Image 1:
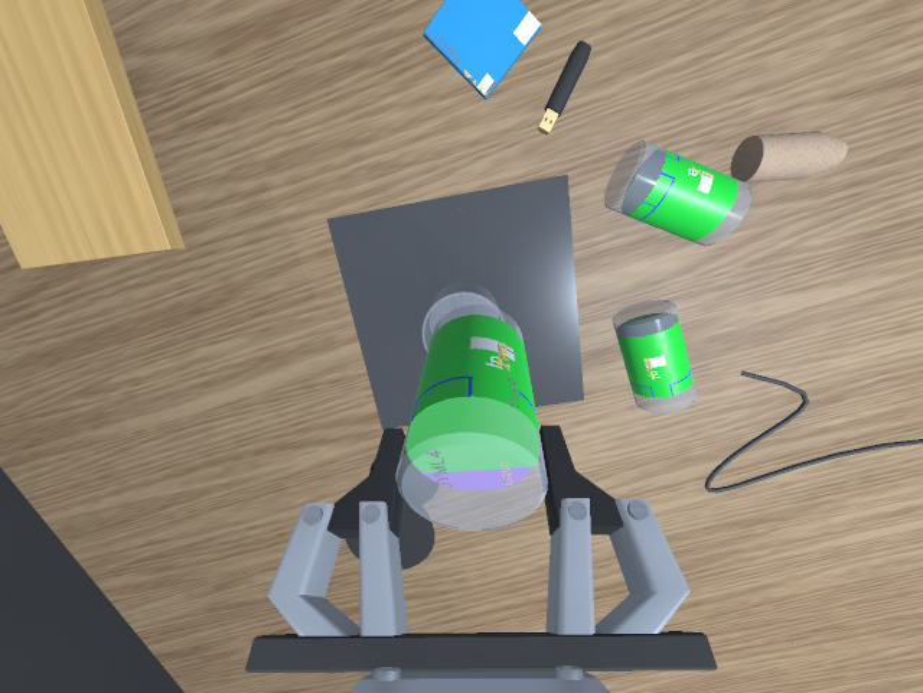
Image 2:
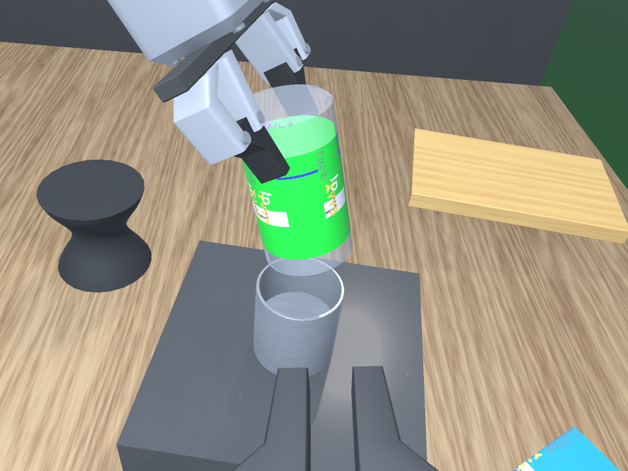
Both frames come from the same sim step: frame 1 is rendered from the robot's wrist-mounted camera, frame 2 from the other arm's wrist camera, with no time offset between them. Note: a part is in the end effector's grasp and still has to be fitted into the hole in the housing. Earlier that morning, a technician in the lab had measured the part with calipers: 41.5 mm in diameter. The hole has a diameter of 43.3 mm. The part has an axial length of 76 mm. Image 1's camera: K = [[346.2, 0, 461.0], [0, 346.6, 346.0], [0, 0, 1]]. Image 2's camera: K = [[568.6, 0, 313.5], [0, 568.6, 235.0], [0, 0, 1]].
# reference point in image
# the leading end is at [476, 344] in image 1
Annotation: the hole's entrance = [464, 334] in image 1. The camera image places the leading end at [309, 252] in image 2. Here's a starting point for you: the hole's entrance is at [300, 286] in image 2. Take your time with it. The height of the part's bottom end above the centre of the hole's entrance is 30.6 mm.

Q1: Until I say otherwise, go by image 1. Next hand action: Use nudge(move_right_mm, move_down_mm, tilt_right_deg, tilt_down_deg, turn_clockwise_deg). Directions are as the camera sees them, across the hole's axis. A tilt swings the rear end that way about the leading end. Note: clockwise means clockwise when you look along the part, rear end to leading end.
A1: nudge(-6.0, 3.7, 3, -15, 0)
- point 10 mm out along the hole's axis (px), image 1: [464, 339]
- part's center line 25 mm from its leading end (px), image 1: [475, 377]
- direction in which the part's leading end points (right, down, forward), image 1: [0.06, -0.53, 0.84]
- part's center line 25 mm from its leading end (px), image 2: [301, 207]
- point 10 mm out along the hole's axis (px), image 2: [302, 272]
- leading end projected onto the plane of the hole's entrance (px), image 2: [304, 295]
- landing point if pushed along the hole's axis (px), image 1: [475, 328]
